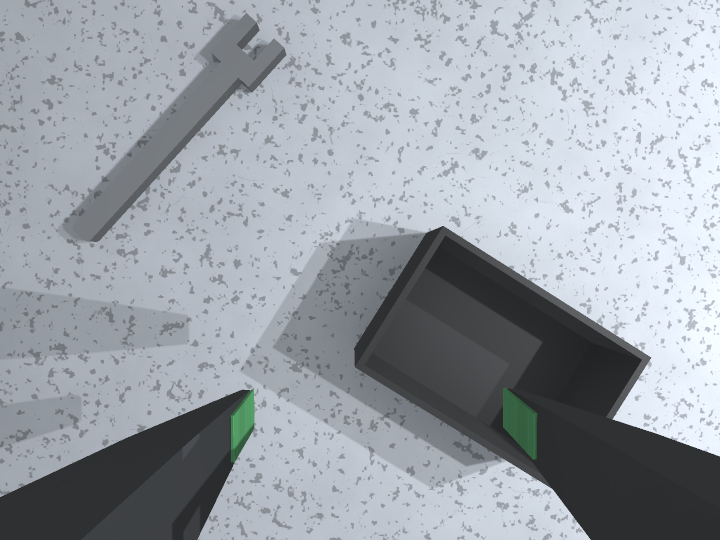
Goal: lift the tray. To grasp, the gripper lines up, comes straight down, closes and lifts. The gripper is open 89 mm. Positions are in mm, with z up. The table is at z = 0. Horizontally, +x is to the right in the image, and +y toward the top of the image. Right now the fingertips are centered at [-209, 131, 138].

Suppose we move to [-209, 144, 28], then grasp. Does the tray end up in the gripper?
Yes
